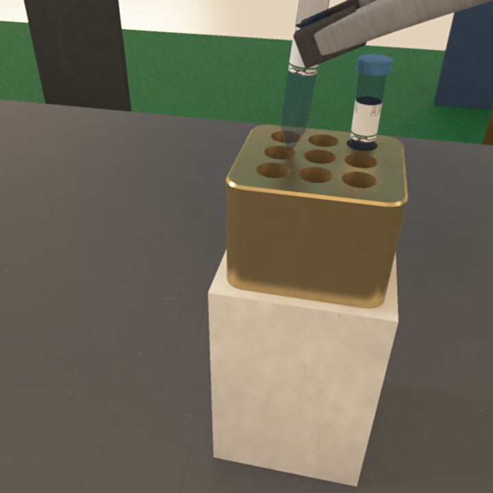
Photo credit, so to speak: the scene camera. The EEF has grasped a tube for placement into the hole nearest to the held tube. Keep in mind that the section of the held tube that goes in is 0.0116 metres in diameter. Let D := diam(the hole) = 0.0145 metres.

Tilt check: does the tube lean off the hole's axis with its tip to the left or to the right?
left

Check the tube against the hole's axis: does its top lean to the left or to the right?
right
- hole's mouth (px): (280, 152)
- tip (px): (289, 148)
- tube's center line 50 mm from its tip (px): (308, 32)
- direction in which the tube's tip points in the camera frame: [-0.10, 0.81, 0.57]
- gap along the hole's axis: 1.7 mm
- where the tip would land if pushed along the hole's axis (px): (289, 152)
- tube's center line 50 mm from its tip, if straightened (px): (297, 31)
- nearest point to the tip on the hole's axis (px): (280, 148)
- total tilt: 5.0 deg
